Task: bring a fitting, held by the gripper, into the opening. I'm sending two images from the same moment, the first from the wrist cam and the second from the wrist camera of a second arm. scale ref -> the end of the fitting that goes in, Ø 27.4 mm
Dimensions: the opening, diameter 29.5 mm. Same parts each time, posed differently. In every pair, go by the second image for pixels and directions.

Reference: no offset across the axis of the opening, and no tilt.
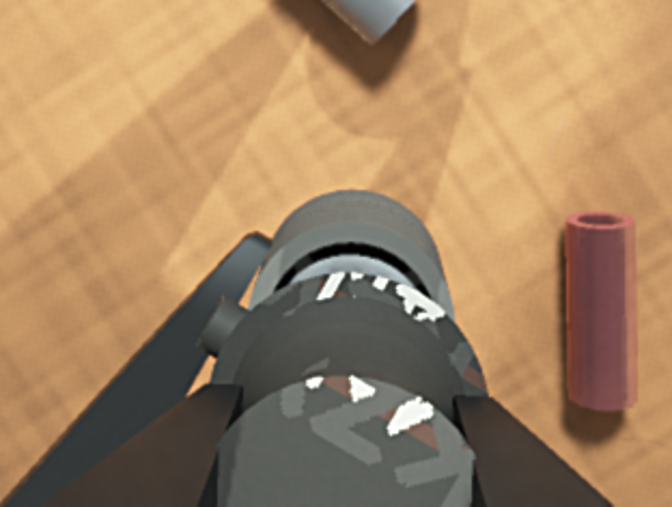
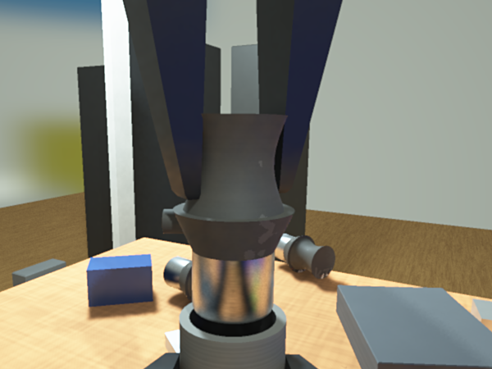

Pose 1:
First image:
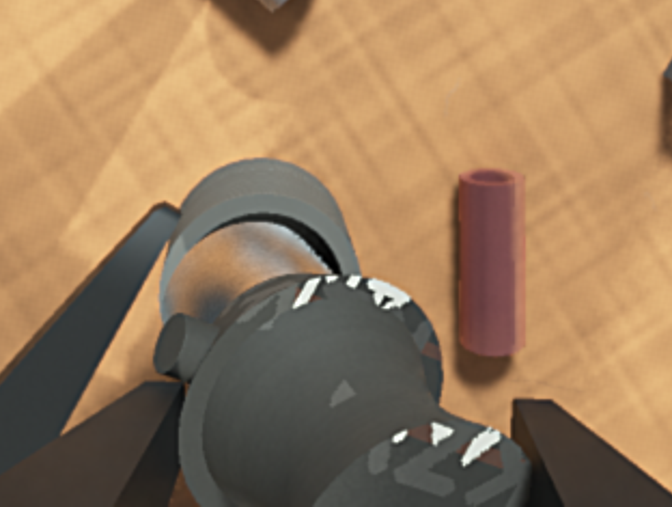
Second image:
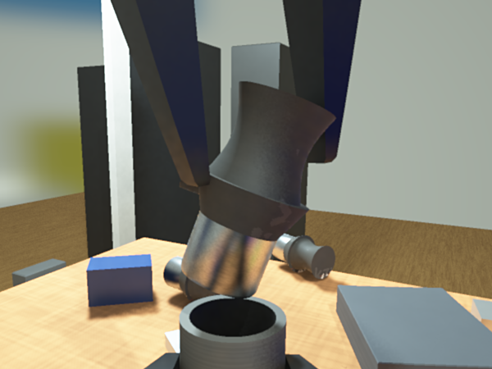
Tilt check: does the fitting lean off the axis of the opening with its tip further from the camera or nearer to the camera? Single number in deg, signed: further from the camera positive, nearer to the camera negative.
-2
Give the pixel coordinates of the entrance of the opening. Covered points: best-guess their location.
(232, 315)

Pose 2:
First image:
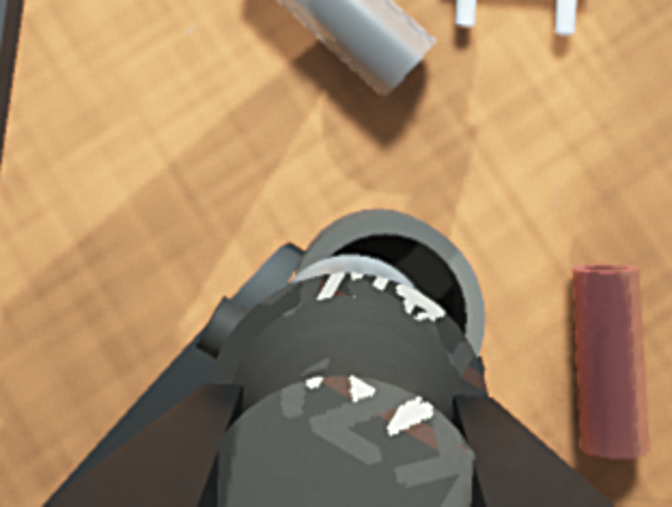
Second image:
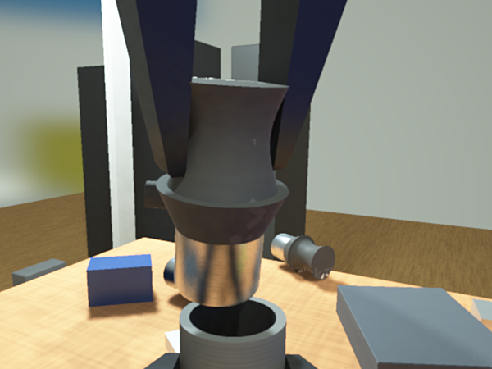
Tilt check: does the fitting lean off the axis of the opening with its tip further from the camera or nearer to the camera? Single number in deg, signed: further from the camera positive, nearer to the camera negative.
9
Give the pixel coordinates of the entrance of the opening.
(232, 315)

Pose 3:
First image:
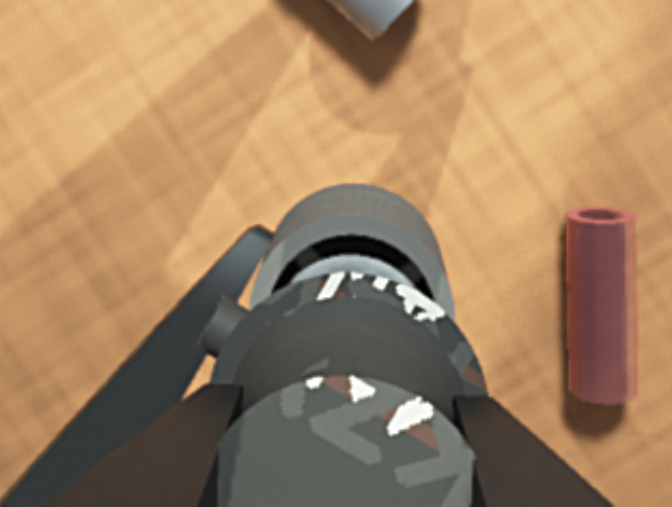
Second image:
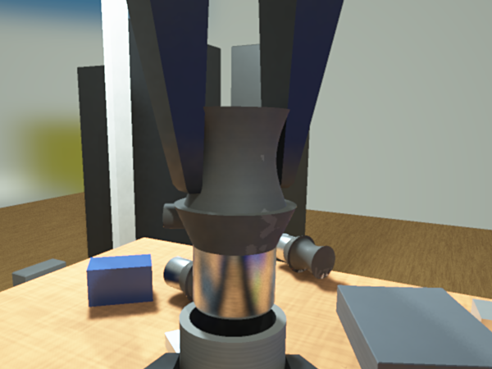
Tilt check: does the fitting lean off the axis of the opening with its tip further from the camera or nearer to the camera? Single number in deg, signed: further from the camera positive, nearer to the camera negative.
0
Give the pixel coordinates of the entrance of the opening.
(232, 315)

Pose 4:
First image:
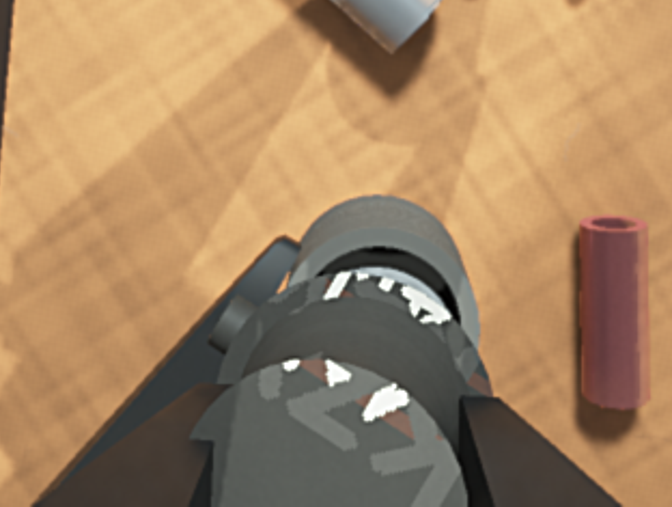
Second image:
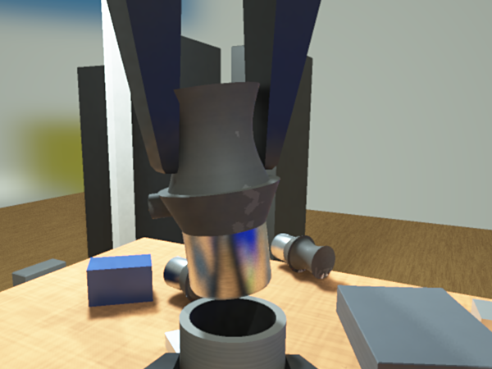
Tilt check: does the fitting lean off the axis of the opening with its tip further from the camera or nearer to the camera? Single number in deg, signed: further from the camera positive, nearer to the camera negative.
1
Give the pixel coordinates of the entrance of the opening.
(232, 315)

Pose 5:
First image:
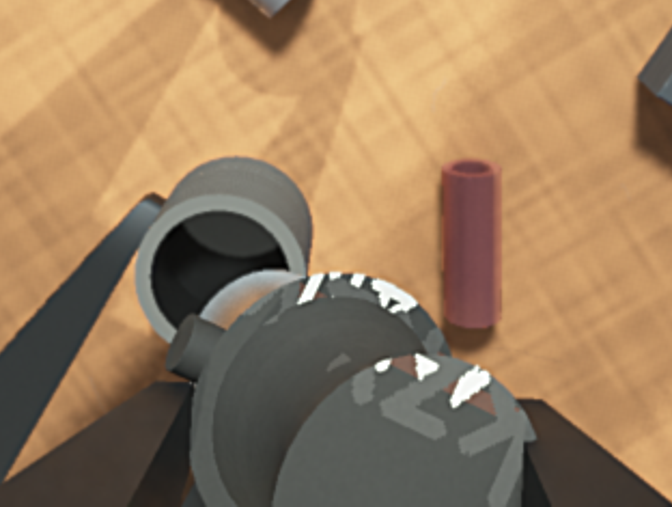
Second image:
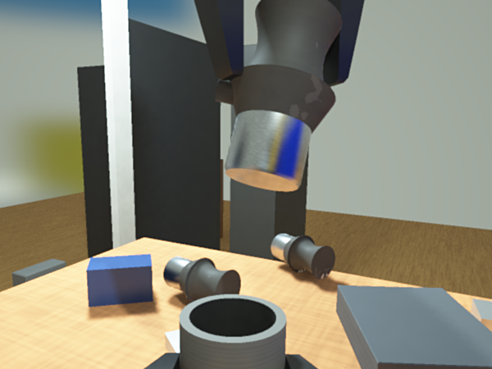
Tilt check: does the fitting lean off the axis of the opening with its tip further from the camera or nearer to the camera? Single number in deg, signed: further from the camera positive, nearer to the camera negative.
-19
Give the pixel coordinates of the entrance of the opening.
(232, 315)
